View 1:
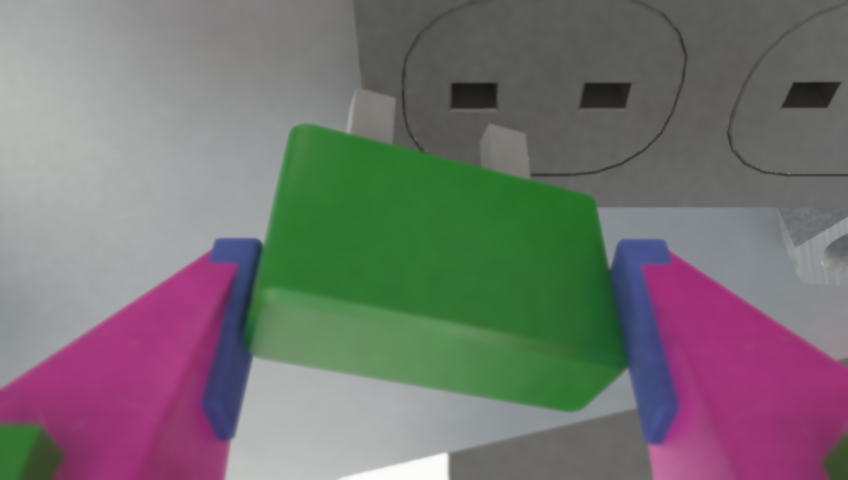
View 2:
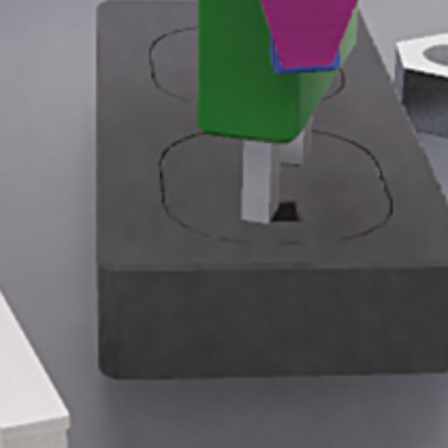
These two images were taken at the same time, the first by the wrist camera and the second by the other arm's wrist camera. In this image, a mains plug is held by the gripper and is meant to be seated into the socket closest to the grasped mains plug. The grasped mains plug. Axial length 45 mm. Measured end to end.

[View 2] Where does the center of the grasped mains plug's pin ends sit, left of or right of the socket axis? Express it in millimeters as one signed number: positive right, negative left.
+0.7
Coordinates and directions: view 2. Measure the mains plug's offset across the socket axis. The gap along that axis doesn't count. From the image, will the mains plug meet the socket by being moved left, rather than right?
Yes
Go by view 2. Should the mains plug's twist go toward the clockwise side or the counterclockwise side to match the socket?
counterclockwise
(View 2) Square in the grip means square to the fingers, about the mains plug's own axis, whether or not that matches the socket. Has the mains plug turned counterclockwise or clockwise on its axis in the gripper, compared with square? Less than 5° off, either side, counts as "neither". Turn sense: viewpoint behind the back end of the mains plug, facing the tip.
Clockwise
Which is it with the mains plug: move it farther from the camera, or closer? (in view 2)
Move it farther from the camera, 17.0 mm.
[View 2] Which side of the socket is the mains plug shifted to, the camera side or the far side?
The camera side, 17.0 mm.
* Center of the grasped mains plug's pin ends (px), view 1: (439, 118)
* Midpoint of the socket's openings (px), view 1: (539, 97)
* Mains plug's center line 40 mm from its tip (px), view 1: (438, 331)
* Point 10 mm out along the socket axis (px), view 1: (545, 137)
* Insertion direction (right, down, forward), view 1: [0.02, -0.76, 0.65]
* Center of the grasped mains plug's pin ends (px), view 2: (277, 186)
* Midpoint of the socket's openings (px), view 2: (273, 181)
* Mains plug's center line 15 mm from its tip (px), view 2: (281, 93)
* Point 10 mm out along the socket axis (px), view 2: (275, 124)
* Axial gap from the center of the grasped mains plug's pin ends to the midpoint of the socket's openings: 6.8 mm
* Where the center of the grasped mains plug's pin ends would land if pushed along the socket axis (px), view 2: (276, 226)
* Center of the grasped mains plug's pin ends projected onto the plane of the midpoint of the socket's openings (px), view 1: (439, 91)
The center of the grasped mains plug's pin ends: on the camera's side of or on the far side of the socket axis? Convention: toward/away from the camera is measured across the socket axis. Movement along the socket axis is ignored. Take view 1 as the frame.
Camera's side
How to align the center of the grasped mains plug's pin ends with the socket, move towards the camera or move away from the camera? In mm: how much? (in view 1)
Away, 3.2 mm
